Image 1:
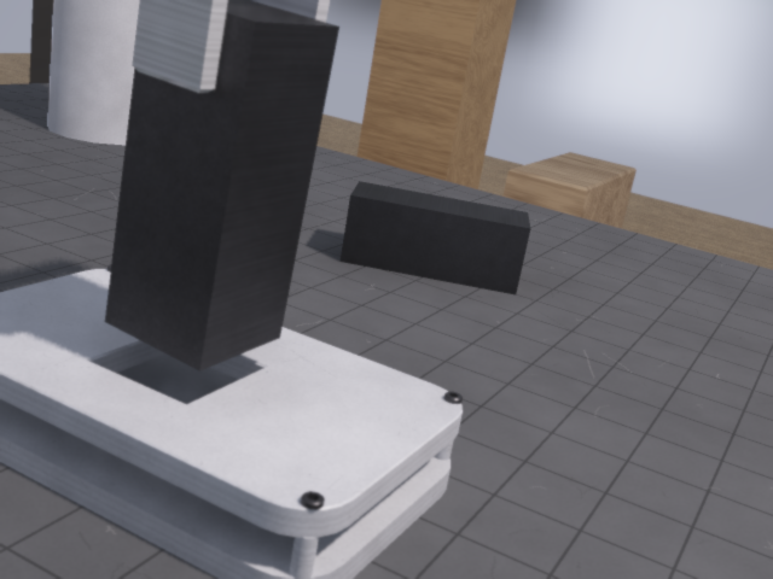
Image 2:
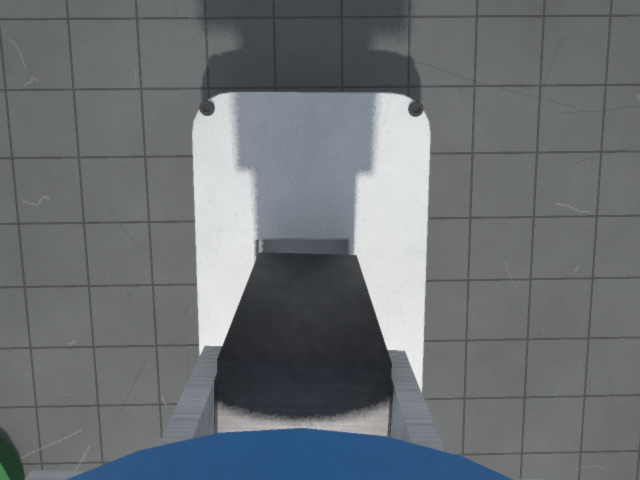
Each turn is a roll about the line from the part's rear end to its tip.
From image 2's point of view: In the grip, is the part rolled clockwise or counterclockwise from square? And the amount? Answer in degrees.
0°
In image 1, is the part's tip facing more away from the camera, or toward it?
Away
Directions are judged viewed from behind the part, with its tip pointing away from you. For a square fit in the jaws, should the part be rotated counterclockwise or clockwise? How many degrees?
0°
